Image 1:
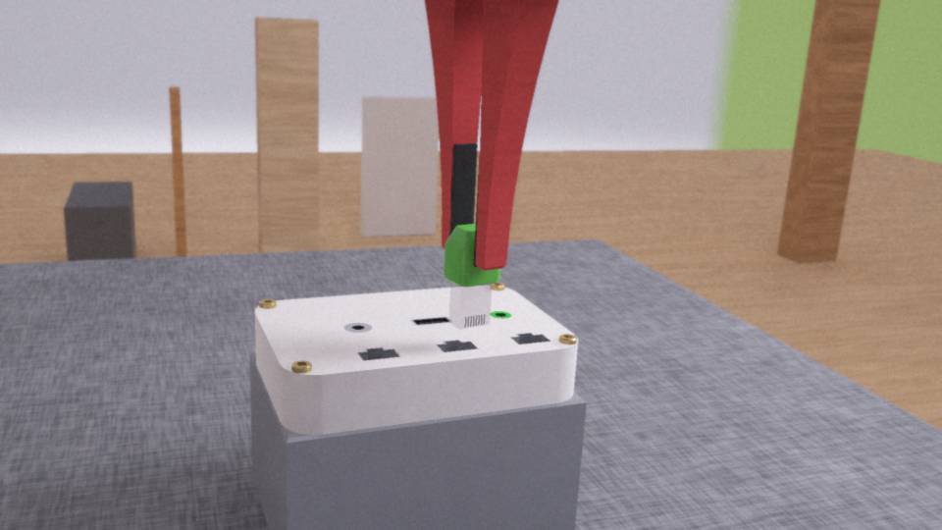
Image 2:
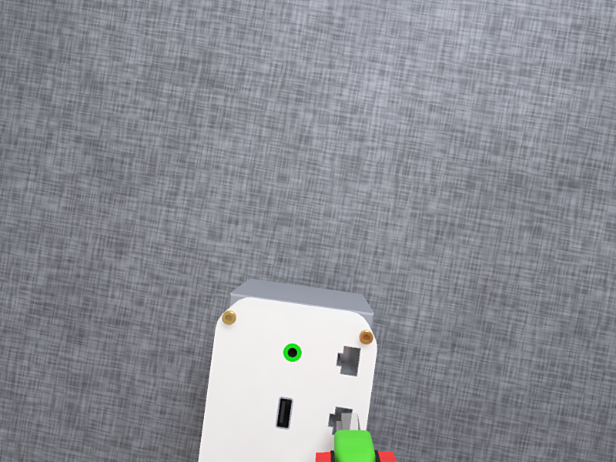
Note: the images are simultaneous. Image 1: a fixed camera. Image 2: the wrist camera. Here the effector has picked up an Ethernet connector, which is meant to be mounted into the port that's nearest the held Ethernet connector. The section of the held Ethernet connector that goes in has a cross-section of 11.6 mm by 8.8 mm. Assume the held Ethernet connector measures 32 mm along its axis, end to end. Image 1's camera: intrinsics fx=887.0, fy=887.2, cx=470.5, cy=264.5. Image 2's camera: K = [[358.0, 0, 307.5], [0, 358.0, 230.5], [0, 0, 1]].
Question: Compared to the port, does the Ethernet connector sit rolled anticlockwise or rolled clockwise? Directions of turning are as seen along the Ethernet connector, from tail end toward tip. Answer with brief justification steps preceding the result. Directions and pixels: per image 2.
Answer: Across its tip, its midline runs from x=339, y=427 to x=360, y=427
Matched to the port, that would run from x=339, y=425 to x=360, y=428
So it's rolled about 9° anticlockwise
Final answer: anticlockwise
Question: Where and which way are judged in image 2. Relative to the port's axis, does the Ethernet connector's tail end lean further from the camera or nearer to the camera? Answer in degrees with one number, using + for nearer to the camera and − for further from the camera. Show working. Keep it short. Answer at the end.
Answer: If it were straight, the Ethernet connector would be seen about 29° from end-on
It's seen about 29° from end-on
Its tail end leans 29 - 29 = 0°
Final answer: 0
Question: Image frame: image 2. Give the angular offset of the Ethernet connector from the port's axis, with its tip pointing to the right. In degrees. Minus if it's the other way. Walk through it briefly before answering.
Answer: Tip at x=349, y=427
20 mm back along its center line: x=353, y=458
If it were straight, that would be at x=354, y=458
The difference has a component of 0.7 px to the left
At about 2.84 px/mm, that's 0.7 / 2.84 = 0.2 mm
Its tail end leans asin(0.2 / 20) = 1° that way, so its tip points to the right
Final answer: 1
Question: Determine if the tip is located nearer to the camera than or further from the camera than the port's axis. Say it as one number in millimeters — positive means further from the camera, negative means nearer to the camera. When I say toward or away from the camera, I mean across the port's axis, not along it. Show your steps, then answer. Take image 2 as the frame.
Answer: Image 2: tip at x=349, y=427, port at x=342, y=421
Image 1: tip at x=469, y=324, port at x=457, y=346
Let g be the gap along the axis, d the offset away from image 2's camera, and s the offset to the right in image 2
s ≈ 2.9 mm
In image 2 it looks 2.1 mm out along the axis: 0.48 g + 0.88 d - 0.02 s = 2.1
In image 1 it looks 7.5 mm out along the axis: 0.93 g - 0.22 d - 0.29 s = 7.5
Solving: g = 8.5 mm, d = -2.2 mm
Final answer: -2.2
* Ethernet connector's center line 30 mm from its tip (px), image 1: x=473, y=234
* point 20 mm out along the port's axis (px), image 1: x=460, y=288
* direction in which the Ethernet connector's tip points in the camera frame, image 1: [-0.05, 0.96, 0.27]
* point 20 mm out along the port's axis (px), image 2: x=345, y=450
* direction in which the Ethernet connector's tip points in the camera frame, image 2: [0.05, -0.01, 1.00]
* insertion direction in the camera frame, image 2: [0.03, -0.01, 1.00]
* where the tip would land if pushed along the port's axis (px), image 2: x=348, y=416
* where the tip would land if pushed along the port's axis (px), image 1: x=468, y=348
